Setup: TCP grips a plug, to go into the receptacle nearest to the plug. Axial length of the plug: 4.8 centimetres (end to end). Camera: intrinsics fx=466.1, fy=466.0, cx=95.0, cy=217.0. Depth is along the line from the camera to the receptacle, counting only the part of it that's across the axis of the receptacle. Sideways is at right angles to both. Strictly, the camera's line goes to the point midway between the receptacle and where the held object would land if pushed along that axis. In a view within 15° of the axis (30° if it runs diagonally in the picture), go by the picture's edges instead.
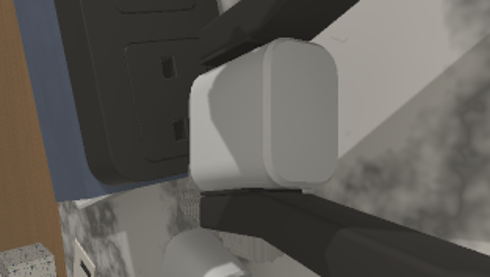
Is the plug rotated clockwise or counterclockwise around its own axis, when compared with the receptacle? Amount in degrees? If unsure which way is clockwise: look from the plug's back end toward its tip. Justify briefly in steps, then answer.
Across its tip, its midline runs from (192, 183) to (192, 100)
Matched to the receptacle, that would run from (200, 182) to (185, 100)
So it's rolled about 13° clockwise
Answer: 13° clockwise
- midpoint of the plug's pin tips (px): (192, 141)
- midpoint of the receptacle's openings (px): (174, 98)
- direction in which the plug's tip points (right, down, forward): [-0.39, 0.00, 0.92]
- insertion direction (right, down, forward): [-0.39, 0.00, 0.92]

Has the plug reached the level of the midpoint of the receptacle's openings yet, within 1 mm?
no
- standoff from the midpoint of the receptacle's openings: 6.9 mm
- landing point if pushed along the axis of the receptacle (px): (181, 144)
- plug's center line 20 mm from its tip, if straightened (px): (231, 131)
